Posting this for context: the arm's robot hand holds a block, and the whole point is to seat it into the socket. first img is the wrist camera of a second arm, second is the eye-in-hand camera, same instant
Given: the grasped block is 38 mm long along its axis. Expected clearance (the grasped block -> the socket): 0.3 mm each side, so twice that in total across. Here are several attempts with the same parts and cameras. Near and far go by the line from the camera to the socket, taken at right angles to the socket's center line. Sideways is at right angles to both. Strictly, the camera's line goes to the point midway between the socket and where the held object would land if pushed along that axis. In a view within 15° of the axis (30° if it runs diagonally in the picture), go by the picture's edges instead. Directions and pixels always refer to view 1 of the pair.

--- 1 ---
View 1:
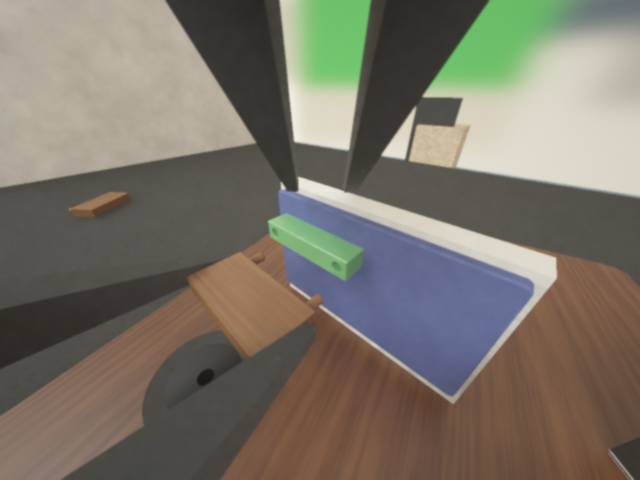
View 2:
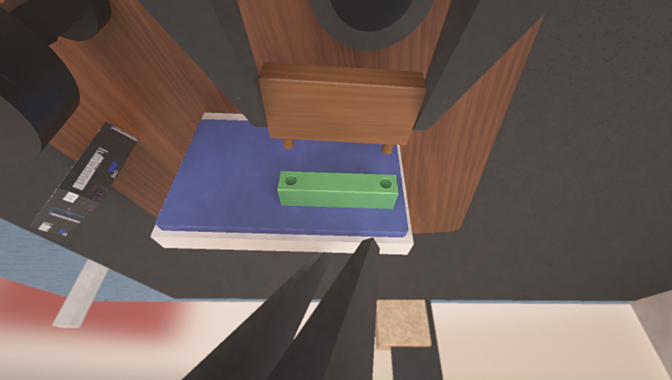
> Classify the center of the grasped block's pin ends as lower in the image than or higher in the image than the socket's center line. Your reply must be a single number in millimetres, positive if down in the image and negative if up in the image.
+7.9
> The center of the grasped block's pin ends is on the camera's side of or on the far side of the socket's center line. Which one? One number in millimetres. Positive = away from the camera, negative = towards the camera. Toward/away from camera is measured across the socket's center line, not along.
+7.4
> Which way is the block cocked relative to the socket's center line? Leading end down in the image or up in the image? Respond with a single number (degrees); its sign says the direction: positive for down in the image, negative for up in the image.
+1.2
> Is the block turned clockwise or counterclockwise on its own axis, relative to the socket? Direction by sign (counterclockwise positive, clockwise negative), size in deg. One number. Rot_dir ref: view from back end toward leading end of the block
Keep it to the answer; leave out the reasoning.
0.0
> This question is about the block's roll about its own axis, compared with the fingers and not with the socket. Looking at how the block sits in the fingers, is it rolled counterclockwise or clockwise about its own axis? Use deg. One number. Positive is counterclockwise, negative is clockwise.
0.0
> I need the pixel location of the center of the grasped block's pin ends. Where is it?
(288, 275)
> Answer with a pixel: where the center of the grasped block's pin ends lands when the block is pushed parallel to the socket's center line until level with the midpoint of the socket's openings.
(303, 264)

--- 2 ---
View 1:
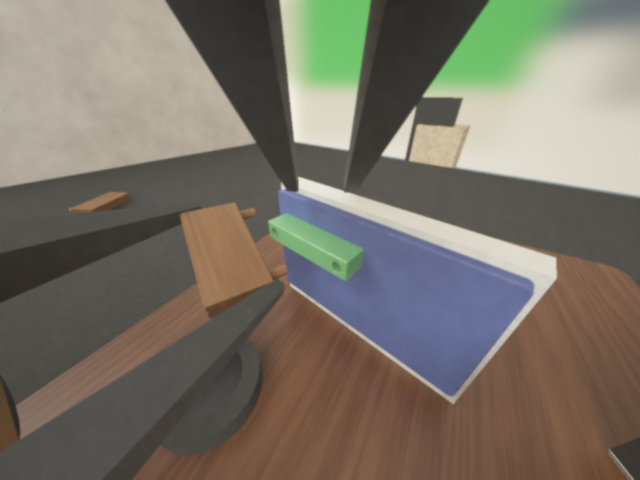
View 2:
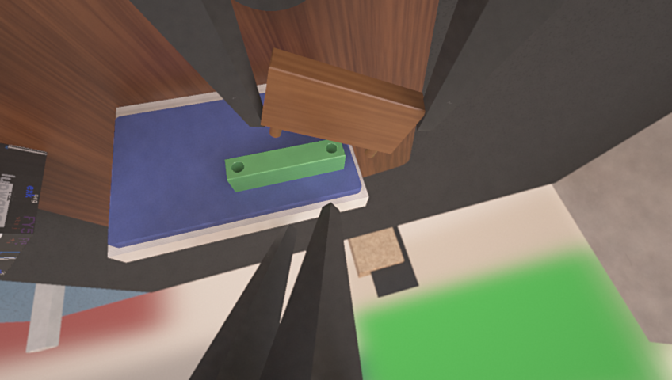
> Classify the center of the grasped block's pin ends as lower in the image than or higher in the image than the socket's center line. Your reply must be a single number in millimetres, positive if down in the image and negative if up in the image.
-13.2
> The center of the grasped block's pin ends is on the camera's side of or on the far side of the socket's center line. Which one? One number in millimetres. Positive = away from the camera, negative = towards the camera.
+13.0
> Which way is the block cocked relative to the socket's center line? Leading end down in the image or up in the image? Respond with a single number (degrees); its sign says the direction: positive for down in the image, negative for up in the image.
+10.8
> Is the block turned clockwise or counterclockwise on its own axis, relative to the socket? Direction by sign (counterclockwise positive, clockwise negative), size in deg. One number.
-16.3
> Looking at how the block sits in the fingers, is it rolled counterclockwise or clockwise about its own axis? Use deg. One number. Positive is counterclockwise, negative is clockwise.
+0.7
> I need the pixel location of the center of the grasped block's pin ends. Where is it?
(269, 238)
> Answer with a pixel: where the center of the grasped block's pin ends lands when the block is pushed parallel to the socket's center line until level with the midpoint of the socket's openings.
(279, 233)
